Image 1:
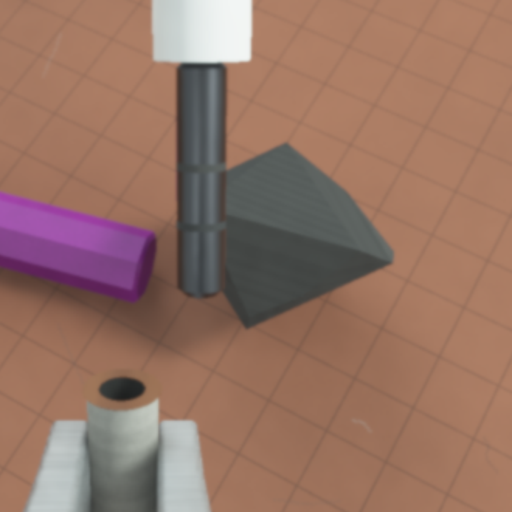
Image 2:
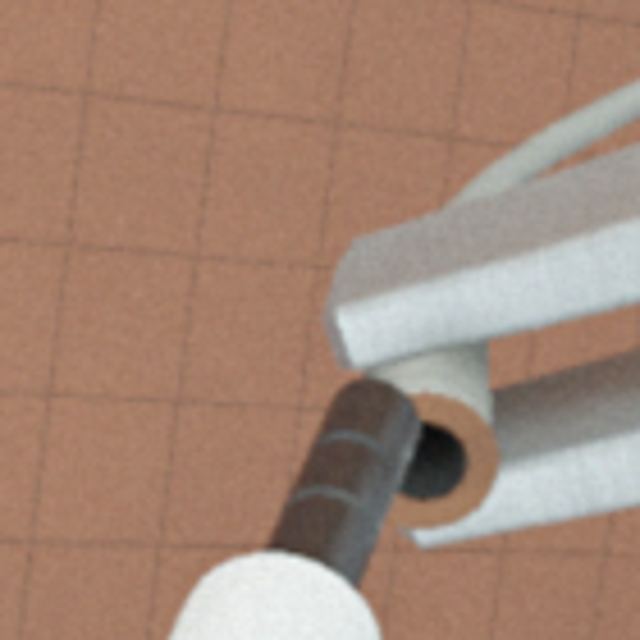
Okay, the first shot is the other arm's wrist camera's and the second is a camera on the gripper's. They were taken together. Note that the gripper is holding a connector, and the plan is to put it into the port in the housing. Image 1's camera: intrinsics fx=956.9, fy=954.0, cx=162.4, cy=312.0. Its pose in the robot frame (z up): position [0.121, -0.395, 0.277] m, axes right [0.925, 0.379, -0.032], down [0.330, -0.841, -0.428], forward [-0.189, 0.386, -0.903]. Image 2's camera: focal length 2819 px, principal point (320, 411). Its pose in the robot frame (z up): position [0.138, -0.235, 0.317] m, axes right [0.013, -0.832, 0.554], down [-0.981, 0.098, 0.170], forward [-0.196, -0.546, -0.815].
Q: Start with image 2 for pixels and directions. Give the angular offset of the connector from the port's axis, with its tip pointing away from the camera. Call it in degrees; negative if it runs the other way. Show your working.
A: Tip at (376, 413)
20 mm back along its center line: (315, 559)
If it were straight, that would be at (367, 544)
The difference has a component of 19.9 px away from the camera
At about 14.71 px/mm, that's 19.9 / 14.71 = 1.4 mm
Its back end leans asin(1.4 / 20) = 4° that way, so its tip points toward the camera
Answer: -4
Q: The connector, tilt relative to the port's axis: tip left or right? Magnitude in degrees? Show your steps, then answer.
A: Tip at (376, 413)
20 mm back along its center line: (315, 559)
If it were straight, that would be at (367, 544)
The difference has a component of 50.6 px left
At about 16.38 px/mm, that's 50.6 / 16.38 = 3.1 mm
Its back end leans asin(3.1 / 20) = 9° that way, so its tip points right
Answer: Right, 9 deg
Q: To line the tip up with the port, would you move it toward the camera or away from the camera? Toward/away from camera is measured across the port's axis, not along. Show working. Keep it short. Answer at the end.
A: Image 2: tip at (376, 413), port at (424, 461)
Image 1: tip at (200, 293), port at (122, 389)
Let g be the gap along the axis, d the offset away from image 2's camera, and s the offset to the right in image 2
s ≈ -3.5 mm
In image 2 it looks -3.1 mm out along the axis: 0.41 g + 0.91 d + 0.02 s = -3.1
In image 1 it looks 12.3 mm out along the axis: 0.85 g + 0.21 d - 0.48 s = 12.3
Solving: g = 15.0 mm, d = -10.1 mm
Answer: Away
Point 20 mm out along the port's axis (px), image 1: (119, 257)
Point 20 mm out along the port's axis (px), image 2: (420, 584)
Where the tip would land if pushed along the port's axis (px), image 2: (381, 331)
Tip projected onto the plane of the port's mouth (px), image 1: (199, 390)
